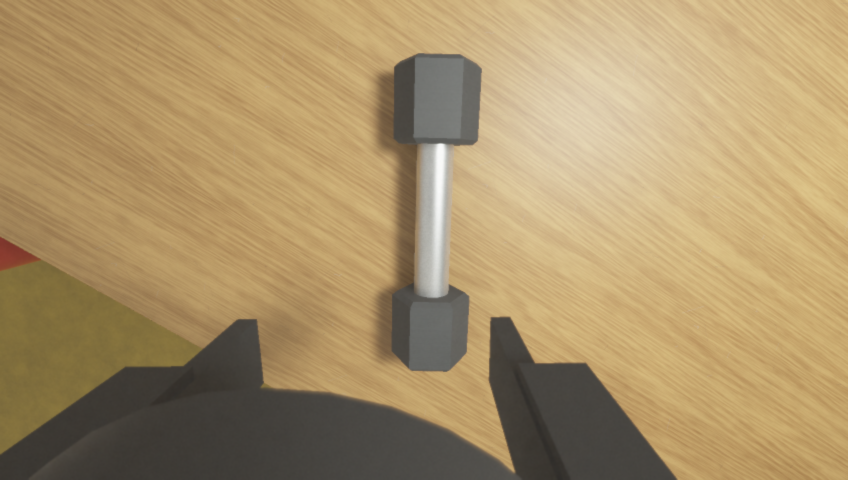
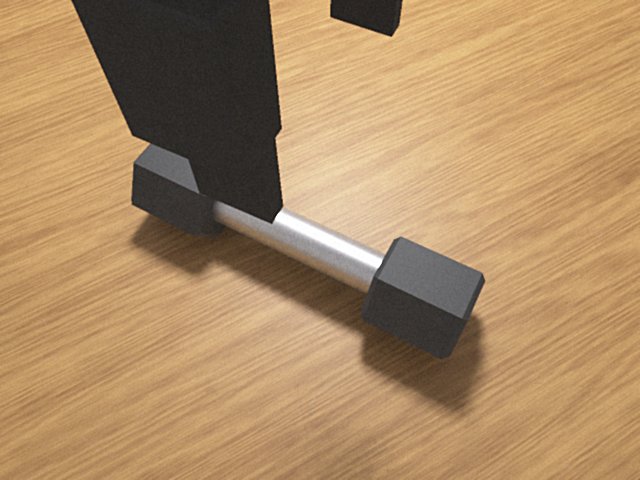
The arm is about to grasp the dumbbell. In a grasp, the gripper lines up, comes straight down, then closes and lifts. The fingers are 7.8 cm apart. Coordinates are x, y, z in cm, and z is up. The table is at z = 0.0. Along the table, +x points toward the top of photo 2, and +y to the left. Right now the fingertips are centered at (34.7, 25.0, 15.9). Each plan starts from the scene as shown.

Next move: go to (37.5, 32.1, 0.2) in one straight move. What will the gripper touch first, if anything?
The dumbbell

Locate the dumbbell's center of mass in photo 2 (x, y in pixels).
(299, 237)

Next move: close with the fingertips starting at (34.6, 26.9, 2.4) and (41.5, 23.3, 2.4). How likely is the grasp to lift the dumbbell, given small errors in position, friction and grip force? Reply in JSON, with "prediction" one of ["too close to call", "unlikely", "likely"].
{"prediction": "too close to call"}

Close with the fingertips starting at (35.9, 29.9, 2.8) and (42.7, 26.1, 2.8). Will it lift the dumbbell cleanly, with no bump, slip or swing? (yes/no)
no

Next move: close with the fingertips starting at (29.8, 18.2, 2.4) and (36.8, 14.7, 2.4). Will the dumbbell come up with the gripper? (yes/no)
no

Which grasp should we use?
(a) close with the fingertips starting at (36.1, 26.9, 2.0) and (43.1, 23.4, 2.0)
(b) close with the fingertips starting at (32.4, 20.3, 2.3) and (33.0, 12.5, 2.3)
(a)

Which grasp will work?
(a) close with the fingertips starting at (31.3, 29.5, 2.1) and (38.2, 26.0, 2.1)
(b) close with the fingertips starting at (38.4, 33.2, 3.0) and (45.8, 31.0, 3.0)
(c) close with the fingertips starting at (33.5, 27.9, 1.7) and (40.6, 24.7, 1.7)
(c)
